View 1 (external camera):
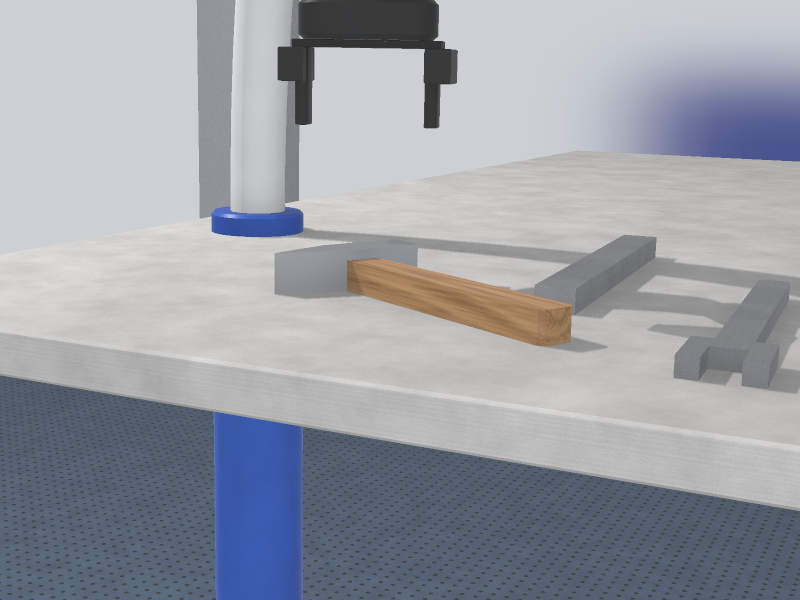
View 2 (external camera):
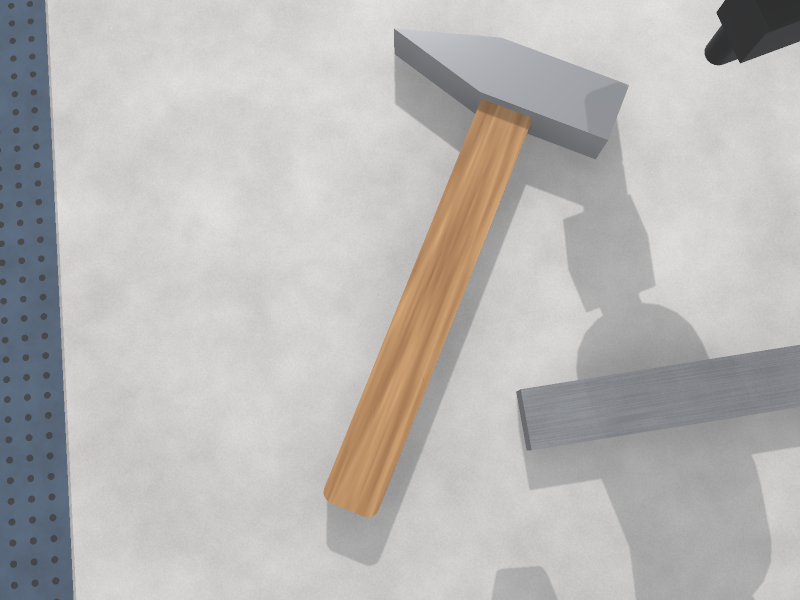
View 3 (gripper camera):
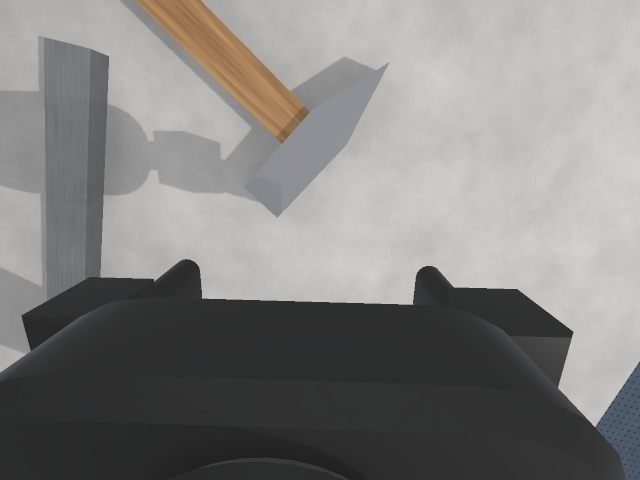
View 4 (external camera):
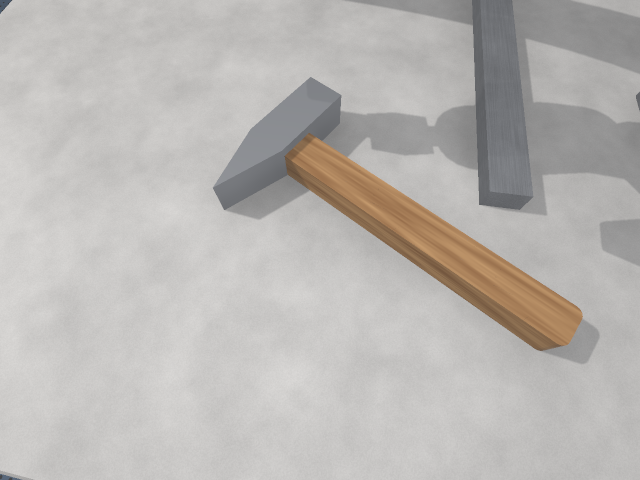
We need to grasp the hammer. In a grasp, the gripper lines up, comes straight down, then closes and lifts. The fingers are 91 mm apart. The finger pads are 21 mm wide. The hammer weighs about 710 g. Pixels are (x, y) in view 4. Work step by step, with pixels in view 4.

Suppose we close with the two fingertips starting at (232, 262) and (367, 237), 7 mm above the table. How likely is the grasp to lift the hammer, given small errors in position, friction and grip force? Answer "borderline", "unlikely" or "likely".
Way in: a finger hits the hammer at (369, 215).
Answer: unlikely
